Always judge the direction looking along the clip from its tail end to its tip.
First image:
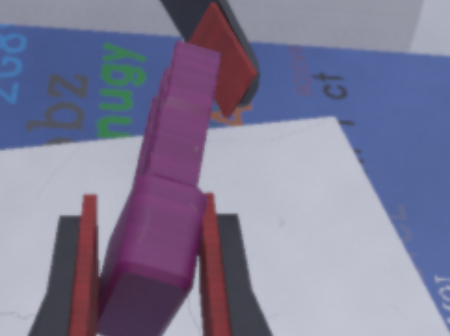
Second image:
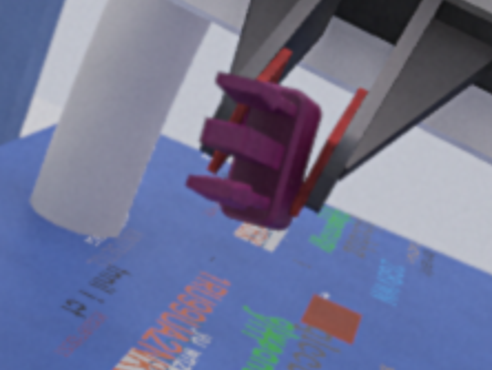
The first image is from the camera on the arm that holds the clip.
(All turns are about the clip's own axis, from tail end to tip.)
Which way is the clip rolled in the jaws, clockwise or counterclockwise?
clockwise
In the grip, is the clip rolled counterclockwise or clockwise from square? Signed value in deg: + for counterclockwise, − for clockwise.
-13
